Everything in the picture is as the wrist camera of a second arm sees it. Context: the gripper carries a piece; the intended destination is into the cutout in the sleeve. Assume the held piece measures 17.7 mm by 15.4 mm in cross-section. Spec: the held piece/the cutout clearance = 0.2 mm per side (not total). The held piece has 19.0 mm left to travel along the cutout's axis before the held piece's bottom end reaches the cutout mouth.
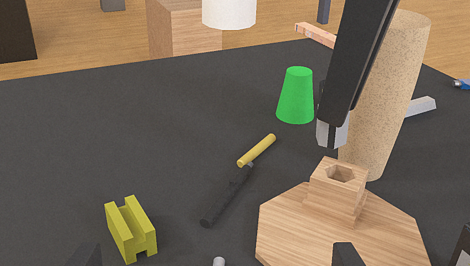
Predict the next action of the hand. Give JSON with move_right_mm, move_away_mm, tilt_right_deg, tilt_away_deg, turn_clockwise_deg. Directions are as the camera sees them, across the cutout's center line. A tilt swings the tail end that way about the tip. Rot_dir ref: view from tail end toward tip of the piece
{"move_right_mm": 8.1, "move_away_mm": -1.5, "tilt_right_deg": 3, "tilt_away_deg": 5, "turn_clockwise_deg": 0}

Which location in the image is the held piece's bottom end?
[330, 140]

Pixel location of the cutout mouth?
[340, 172]

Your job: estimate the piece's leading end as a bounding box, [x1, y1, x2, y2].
[317, 133, 343, 148]

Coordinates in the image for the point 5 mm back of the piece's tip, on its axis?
[331, 133]

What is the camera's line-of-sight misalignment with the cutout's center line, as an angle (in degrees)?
55

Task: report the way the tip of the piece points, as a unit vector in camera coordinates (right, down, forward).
[0.05, 0.82, 0.57]

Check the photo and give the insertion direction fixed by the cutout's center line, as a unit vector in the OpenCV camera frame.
[-0.02, 0.86, 0.52]

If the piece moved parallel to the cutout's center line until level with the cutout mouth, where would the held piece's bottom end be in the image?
[326, 168]

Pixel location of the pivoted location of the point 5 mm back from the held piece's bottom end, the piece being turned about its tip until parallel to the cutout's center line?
[331, 133]
